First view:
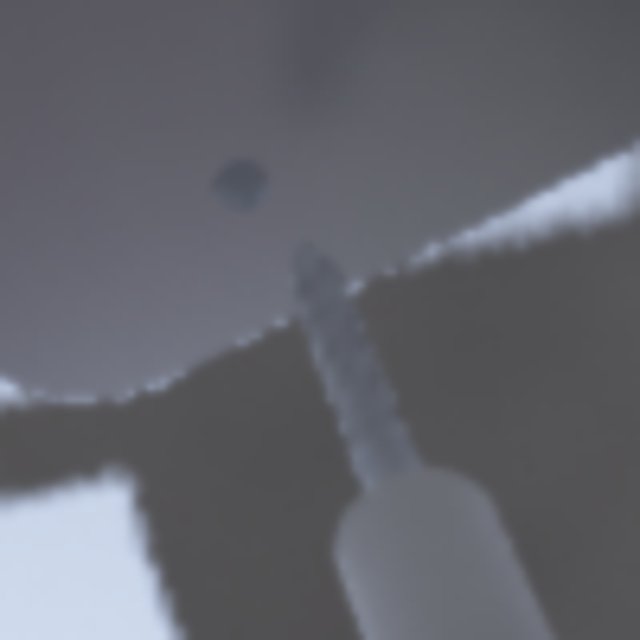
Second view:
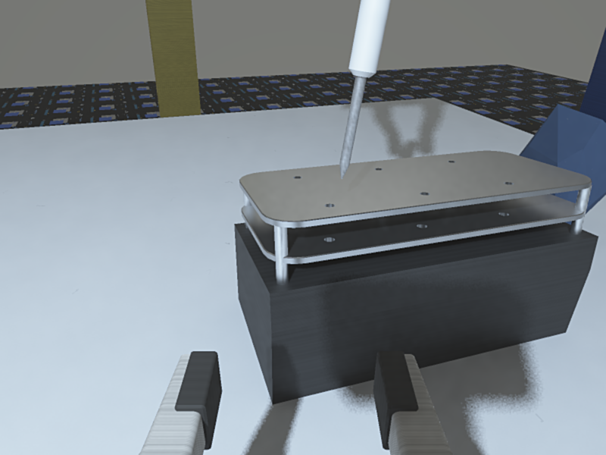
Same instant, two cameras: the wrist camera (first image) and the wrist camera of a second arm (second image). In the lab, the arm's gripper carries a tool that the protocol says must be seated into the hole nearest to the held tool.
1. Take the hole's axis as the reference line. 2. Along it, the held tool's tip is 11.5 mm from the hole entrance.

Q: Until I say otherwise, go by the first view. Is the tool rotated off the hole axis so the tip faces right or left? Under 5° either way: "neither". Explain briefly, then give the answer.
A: Tip at [302, 244]
50 mm back along its center line: [445, 610]
If it were straight, that would be at [308, 627]
The difference has a component of 137.6 px right
At about 16.9 px/mm, that's 137.6 / 16.9 = 8.1 mm
Its rear end leans asin(8.1 / 50) = 9° that way, so its tip points left
So: left
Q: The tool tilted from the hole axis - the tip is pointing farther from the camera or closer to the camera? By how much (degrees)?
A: 1° farther
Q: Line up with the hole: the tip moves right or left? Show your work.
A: Tip at [302, 244], hole at [242, 185]
Gap along the axis ≈ 11.5 mm
Pushed straight in, it lands at [301, 179]
Its miss has a component of 58.6 px right
Scale that way ≈ 12.5 px/mm
Offset = 58.6 / 12.5 = 4.7 mm
So: left
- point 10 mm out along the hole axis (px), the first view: [240, 241]
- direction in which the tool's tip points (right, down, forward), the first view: [-0.30, -0.46, 0.84]
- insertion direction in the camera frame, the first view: [-0.14, -0.48, 0.87]
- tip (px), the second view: [341, 178]
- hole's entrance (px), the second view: [329, 205]
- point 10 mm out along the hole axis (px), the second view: [329, 182]
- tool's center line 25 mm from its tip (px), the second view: [353, 116]
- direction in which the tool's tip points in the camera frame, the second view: [-0.15, 0.91, 0.39]
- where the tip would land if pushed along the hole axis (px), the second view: [341, 205]
